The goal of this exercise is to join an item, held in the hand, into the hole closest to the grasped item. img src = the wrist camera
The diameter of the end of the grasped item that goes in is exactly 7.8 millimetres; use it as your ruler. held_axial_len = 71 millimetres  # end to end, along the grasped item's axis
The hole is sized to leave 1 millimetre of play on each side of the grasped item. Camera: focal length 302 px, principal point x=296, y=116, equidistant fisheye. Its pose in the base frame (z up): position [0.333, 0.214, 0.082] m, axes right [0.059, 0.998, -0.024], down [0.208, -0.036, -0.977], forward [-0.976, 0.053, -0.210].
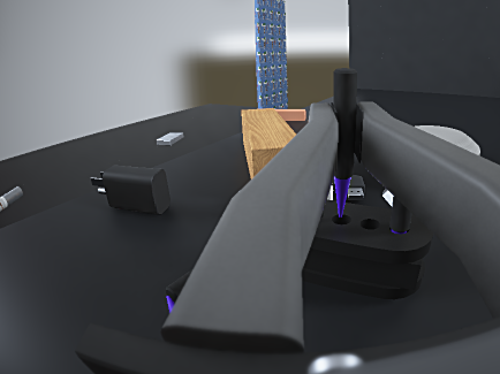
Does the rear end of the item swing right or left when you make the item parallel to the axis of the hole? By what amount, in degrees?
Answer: left, 1°

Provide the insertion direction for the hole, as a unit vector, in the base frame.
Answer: [0.00, 0.00, -1.00]

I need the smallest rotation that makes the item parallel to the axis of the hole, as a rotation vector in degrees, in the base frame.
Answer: [0, -5, 0]

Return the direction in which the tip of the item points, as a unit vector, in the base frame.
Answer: [-0.09, 0.00, -1.00]

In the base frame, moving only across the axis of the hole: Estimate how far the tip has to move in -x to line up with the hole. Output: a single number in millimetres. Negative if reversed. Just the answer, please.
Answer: 0

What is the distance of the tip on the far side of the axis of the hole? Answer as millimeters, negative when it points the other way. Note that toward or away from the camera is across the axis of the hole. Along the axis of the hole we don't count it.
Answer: 0

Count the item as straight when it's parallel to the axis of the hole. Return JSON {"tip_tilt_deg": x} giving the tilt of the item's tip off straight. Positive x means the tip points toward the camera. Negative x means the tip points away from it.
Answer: {"tip_tilt_deg": -5}

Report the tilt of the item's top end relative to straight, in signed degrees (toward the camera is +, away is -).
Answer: +5°

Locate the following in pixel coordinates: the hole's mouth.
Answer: x=341, y=219

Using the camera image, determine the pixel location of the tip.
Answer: x=340, y=216

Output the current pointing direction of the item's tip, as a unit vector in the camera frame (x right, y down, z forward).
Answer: [0.02, 0.96, 0.29]

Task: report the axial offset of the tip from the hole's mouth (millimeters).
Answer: 2 mm

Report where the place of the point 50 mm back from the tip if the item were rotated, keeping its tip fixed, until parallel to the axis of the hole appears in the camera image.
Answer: x=342, y=115

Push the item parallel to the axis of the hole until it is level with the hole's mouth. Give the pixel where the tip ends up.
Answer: x=340, y=219
